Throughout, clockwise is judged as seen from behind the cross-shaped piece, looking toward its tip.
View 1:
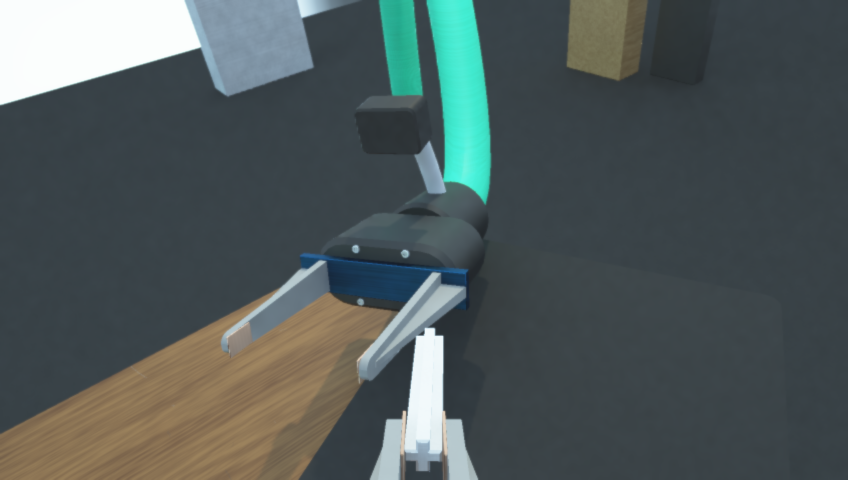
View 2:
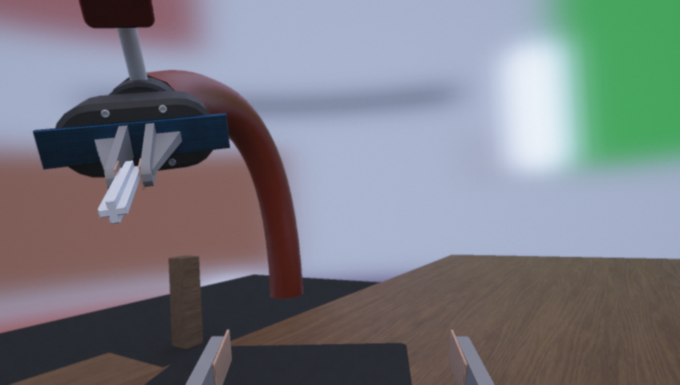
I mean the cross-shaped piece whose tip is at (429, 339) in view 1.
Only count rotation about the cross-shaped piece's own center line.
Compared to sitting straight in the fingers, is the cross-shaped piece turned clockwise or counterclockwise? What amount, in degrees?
0 degrees
